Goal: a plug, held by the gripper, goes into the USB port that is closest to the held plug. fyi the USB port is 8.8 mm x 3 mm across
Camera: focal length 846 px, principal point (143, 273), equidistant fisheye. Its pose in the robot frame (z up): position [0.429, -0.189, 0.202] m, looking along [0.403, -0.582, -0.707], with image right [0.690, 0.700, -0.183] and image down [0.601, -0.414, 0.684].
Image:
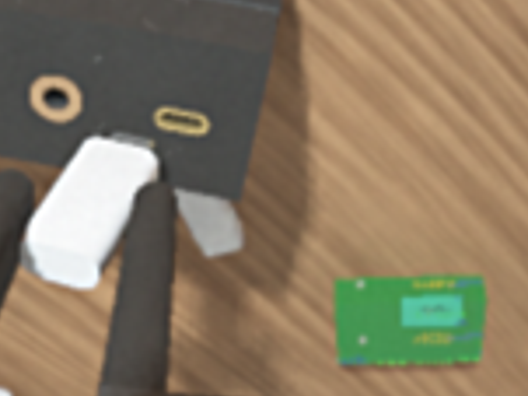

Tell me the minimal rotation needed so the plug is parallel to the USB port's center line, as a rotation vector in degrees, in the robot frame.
[-3, 7, 0]
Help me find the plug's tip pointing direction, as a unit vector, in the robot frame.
[0.13, 0.04, -0.99]
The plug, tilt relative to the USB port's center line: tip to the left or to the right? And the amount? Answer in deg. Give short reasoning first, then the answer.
Tip at (132, 141)
30 mm back along its center line: (75, 233)
If it were straight, that would be at (97, 245)
The difference has a component of 23.7 px to the left
At about 6.09 px/mm, that's 23.7 / 6.09 = 3.9 mm
Its tail end leans asin(3.9 / 30) = 7° that way, so its tip points to the right
=> 7° right
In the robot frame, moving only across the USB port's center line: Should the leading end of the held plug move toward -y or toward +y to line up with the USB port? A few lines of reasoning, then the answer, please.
Move to the right ≈ 8.0 mm, along [0.85, 0.53, 0.00]
Move further from the camera ≈ -2.6 mm, along [0.53, -0.85, 0.00]
y: 8.0 × 0.53 + -2.6 × -0.85 = 6.4 mm
=> +y
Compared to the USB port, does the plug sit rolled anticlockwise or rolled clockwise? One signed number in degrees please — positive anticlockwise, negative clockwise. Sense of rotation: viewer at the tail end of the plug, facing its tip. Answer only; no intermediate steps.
2
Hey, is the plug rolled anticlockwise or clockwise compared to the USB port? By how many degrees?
2° anticlockwise
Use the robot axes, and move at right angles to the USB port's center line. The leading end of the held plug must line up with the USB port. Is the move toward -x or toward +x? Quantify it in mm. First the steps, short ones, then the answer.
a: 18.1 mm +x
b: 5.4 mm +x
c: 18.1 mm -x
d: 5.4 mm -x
Move to the right ≈ 8.0 mm, along [0.85, 0.53, 0.00]
Move further from the camera ≈ -2.6 mm, along [0.53, -0.85, 0.00]
x: 8.0 × 0.85 + -2.6 × 0.53 = 5.4 mm
=> b
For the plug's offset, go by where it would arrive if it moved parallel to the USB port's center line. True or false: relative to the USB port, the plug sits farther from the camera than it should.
True
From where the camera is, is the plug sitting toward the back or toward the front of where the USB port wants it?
back
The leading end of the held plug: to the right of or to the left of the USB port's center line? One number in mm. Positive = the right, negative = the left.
-8.0
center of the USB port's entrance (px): (181, 121)
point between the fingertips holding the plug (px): (82, 213)
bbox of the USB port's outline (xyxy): [159, 112, 203, 130]
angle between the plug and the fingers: 19°
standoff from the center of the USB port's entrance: 7.4 mm
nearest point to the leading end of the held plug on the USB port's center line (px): (176, 142)
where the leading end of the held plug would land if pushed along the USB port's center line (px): (139, 119)
